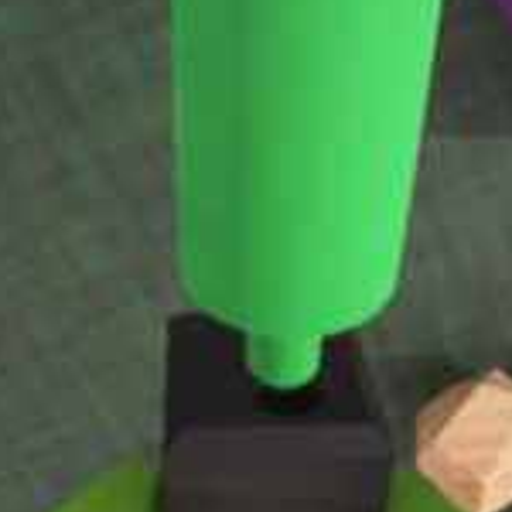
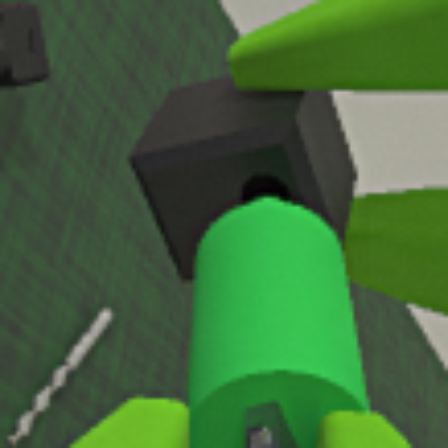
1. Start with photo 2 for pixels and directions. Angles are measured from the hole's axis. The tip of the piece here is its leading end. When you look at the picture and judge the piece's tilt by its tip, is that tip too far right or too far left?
The tip is too far left.
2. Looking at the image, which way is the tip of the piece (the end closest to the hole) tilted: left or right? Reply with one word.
left
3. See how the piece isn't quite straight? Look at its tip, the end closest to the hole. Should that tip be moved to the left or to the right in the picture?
Right
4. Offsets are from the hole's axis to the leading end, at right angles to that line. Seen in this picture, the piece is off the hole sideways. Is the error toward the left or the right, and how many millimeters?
Toward the right, 1.3 mm
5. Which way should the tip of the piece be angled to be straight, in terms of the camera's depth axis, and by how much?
Toward the camera, 5°
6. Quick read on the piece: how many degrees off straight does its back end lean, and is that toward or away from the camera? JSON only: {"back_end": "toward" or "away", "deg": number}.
{"back_end": "toward", "deg": 5}
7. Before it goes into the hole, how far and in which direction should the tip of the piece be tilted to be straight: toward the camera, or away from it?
5° toward the camera
